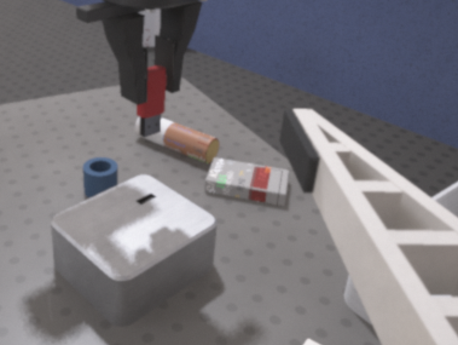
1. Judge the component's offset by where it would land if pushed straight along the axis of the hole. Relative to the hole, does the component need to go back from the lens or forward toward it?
Back from the lens, 3.6 mm.
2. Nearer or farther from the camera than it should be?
nearer
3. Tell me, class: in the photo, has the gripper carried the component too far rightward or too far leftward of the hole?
It has carried it too far rightward.
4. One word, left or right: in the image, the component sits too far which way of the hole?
right
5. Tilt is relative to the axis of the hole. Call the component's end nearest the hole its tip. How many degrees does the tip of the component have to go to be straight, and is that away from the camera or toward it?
4°, away from the camera
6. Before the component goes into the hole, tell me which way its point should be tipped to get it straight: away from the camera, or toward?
Away
